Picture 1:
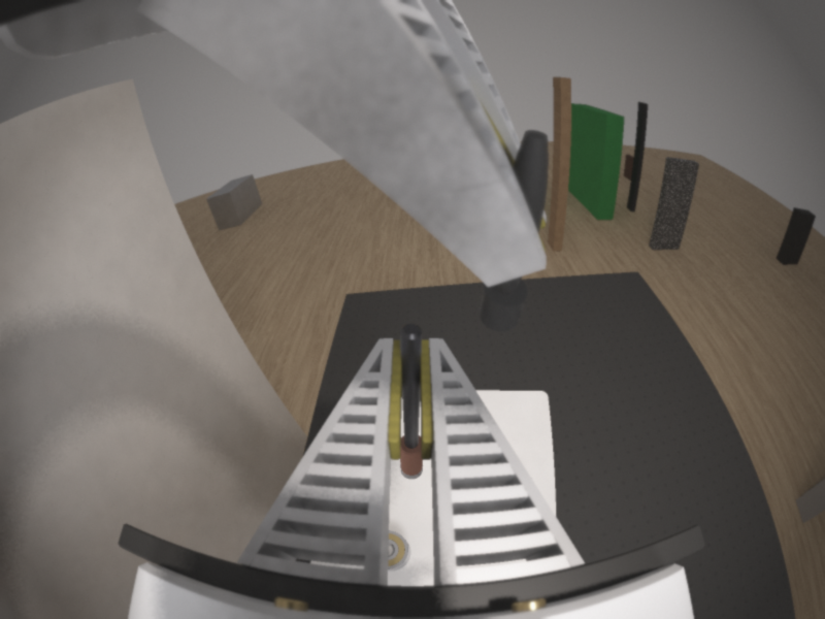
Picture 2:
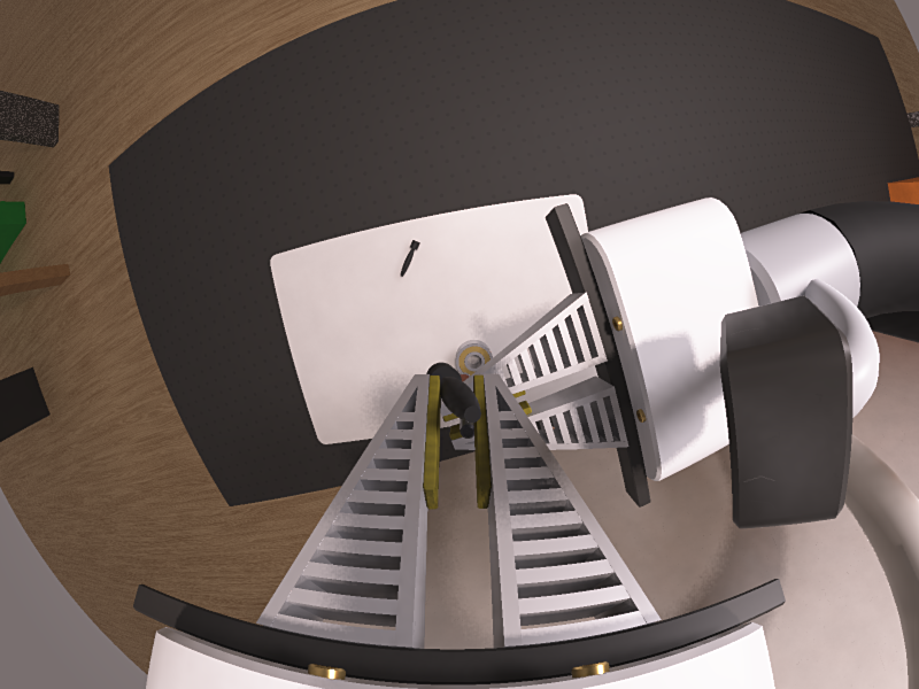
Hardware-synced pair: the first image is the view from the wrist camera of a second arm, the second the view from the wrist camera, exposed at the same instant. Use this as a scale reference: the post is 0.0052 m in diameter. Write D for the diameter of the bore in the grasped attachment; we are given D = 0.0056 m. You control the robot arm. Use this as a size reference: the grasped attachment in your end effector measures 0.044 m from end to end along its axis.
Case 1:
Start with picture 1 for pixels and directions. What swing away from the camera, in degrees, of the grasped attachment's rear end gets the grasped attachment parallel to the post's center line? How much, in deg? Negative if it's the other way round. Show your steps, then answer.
If it were straight, the grasped attachment would be seen about 49° from end-on
It's seen about 38° from end-on
Its rear end leans 49 - 38 = 11° towards the camera, so its leading end points away from the camera
=> 11
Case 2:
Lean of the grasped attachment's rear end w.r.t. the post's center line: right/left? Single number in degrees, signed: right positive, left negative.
-1
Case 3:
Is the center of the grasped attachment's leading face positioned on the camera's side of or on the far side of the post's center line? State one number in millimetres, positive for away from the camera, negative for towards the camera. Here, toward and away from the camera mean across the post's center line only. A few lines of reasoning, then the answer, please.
Picture 1: leading end at x=499, y=315, post at x=410, y=328
Picture 2: leading end at x=441, y=377, post at x=468, y=432
Let g be the gap along the axis, d the offset away from picture 1's camera, and s the offset to the right in picture 1
s ≈ 20.1 mm
In picture 1 it looks 2.9 mm out along the axis: 0.71 g + 0.7 d - 0.13 s = 2.9
In picture 2 it looks -6.9 mm across the axis (right is positive): -1.0 d - 0.08 s = -6.9
Solving: g = 2.5 mm, d = 5.3 mm
=> 5.3
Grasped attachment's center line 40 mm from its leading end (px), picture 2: x=468, y=409
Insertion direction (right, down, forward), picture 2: [-0.01, -0.10, 1.00]
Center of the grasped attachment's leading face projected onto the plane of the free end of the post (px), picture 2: x=441, y=375
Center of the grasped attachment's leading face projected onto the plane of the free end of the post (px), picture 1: x=497, y=323
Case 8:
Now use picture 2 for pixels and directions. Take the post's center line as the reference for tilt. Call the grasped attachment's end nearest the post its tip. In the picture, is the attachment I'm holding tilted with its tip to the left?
Yes
